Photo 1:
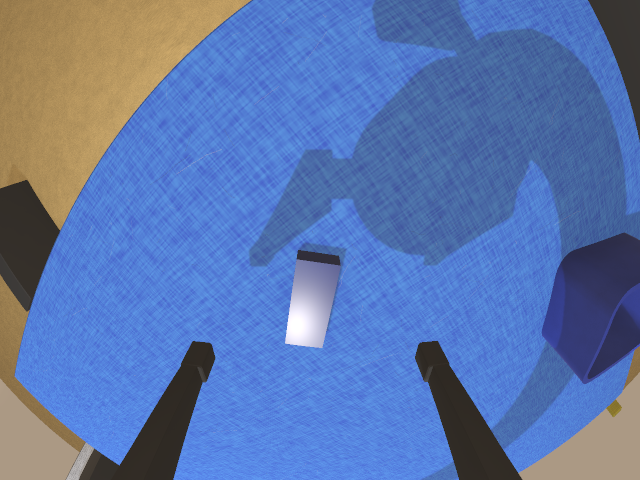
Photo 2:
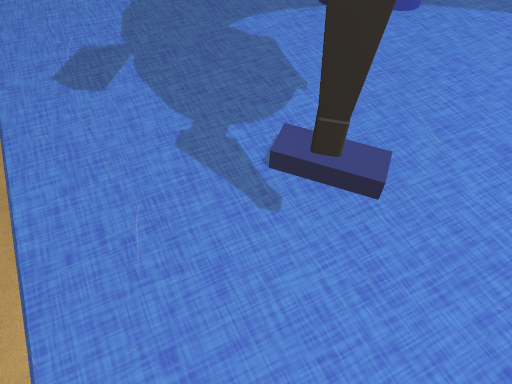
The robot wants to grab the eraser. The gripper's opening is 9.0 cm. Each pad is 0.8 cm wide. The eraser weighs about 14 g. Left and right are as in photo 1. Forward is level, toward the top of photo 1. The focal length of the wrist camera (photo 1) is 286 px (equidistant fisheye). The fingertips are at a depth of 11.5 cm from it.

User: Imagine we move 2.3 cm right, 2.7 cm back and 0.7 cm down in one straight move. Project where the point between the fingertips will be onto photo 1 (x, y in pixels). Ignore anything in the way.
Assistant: (360, 381)

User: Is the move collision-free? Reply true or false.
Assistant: true

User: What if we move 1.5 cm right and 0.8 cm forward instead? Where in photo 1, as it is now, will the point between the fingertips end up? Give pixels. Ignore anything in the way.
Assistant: (350, 340)

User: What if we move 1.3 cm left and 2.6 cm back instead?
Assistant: (289, 392)

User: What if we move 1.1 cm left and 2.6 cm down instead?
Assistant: (293, 320)

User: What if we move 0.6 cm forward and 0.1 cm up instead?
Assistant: (315, 346)
